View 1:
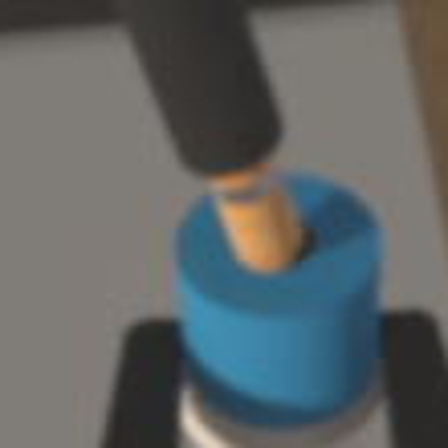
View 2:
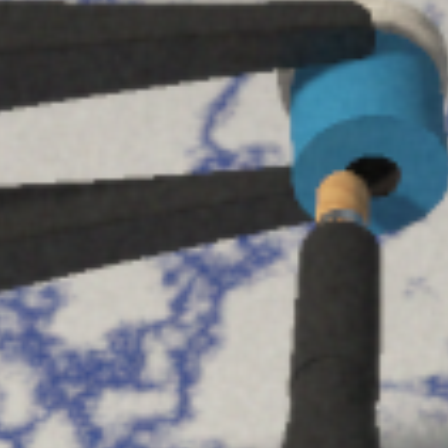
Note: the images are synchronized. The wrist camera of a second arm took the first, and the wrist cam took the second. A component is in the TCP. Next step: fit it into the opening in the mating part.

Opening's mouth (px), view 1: [277, 242]
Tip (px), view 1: [272, 252]
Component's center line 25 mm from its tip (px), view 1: [201, 61]
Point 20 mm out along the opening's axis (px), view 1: [271, 82]
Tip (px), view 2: [343, 188]
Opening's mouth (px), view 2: [372, 177]
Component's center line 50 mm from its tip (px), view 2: [332, 434]
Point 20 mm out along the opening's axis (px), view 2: [380, 289]
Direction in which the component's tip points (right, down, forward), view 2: [0.05, -0.63, 0.77]
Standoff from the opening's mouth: 0.24 cm
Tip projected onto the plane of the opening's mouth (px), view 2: [342, 175]
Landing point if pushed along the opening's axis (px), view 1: [273, 269]
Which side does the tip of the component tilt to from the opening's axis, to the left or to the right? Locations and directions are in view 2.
Right
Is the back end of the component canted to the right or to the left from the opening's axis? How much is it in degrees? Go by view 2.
Left, 3°
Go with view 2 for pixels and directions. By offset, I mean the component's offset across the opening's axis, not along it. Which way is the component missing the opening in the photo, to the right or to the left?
It's missing it to the left.
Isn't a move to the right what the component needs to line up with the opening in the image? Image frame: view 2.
Yes
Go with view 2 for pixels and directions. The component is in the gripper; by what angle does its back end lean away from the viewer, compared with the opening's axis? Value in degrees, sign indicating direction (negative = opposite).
-12
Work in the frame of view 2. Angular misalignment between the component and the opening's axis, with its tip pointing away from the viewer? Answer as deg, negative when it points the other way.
12
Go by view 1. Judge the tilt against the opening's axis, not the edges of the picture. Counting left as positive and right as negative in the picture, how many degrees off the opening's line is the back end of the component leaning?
12°
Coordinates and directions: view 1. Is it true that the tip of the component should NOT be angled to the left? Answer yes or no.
no
